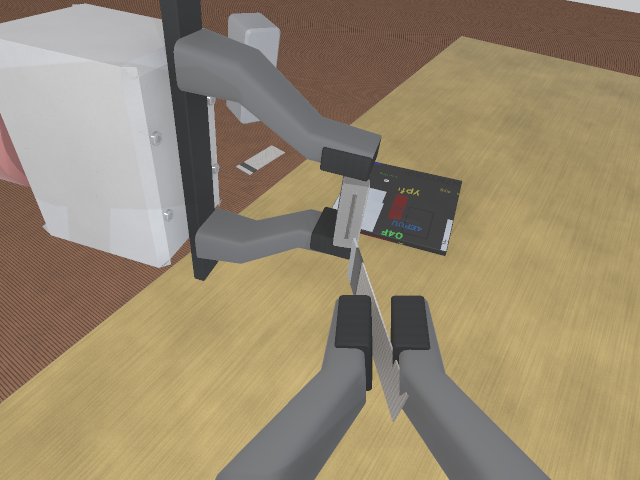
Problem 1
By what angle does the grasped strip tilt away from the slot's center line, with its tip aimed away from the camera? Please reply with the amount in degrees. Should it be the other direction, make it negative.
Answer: -11

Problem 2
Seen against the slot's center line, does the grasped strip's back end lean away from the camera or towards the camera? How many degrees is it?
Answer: 11 degrees away

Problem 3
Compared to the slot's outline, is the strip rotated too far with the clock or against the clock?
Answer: against

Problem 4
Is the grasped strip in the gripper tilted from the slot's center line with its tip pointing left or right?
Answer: Left

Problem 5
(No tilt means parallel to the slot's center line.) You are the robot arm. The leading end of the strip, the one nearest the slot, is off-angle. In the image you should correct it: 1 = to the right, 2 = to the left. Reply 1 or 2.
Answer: 1

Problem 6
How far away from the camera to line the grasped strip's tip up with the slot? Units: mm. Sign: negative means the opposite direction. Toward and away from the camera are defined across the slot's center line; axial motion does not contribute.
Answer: -2.2

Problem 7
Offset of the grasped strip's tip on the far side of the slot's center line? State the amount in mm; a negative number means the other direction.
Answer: 2.2

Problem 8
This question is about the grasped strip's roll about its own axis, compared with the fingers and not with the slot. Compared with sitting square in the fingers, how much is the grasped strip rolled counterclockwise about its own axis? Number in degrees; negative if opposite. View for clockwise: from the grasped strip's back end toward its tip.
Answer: -10

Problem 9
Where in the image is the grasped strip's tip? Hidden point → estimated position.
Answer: (351, 257)

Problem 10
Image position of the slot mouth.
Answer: (350, 218)

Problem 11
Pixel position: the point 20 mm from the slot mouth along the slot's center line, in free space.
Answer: (347, 254)

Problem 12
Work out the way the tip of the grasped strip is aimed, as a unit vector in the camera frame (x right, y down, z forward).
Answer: [-0.21, -0.75, 0.62]

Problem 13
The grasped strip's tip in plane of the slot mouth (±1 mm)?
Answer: No

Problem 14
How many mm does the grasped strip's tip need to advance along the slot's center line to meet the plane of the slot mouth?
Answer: 18.9 mm

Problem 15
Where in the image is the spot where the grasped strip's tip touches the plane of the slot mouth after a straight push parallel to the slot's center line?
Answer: (353, 223)

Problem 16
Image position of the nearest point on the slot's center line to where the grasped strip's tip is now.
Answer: (347, 252)

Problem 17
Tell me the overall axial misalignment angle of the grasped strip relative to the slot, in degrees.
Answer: 21
